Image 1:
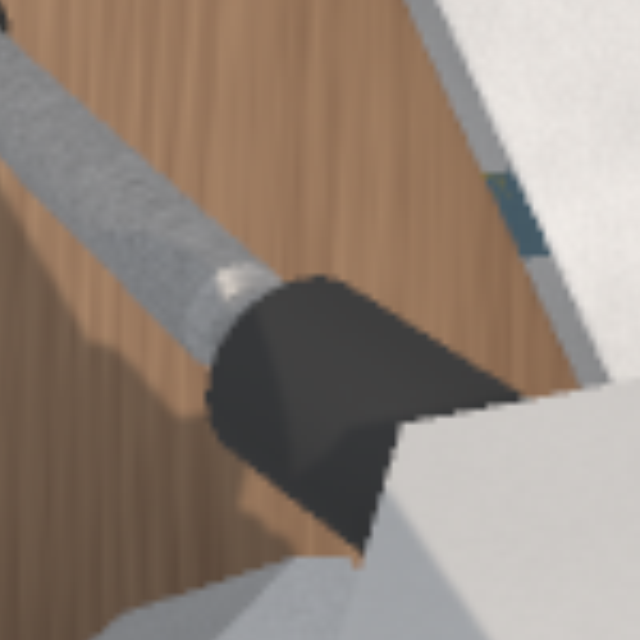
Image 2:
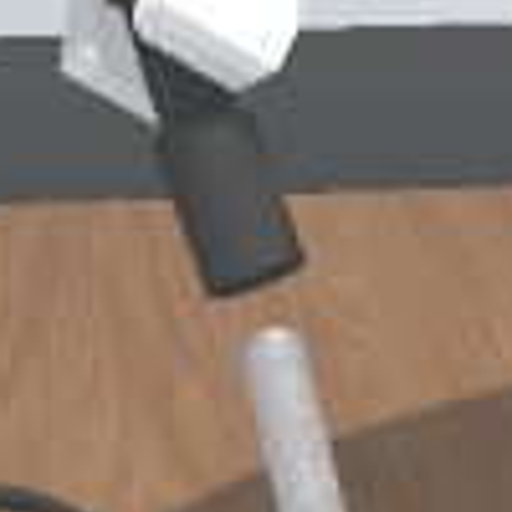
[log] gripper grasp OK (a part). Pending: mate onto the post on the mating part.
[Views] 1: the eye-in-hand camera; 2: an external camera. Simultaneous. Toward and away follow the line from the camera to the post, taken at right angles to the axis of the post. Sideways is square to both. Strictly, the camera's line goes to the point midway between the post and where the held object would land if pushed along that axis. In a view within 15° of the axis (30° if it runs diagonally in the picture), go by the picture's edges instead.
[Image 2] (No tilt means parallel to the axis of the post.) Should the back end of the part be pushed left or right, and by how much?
Right, 6°
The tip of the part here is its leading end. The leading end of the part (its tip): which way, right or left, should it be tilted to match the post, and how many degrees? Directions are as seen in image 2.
Left, 6°
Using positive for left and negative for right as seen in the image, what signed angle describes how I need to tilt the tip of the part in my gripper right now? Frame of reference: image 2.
6°
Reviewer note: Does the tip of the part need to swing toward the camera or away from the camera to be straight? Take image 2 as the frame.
The tip needs to swing 2° toward the camera.
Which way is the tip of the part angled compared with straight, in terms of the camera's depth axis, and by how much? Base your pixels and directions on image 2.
Away from the camera, 2°
